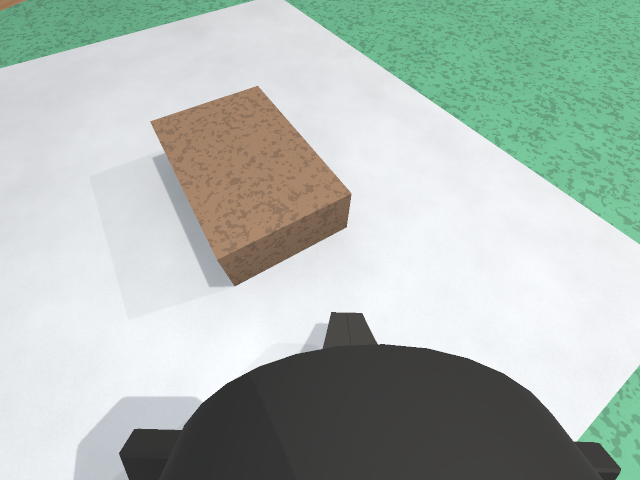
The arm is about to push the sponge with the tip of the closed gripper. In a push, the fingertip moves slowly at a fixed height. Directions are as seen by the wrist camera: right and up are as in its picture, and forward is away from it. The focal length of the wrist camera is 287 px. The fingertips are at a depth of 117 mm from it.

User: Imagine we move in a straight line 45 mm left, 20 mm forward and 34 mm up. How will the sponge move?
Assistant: It slides, and turns clockwise by about 10° (seen from above).

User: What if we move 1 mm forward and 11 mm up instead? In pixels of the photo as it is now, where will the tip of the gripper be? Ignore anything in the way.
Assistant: [345, 289]

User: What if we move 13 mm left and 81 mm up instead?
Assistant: [314, 119]
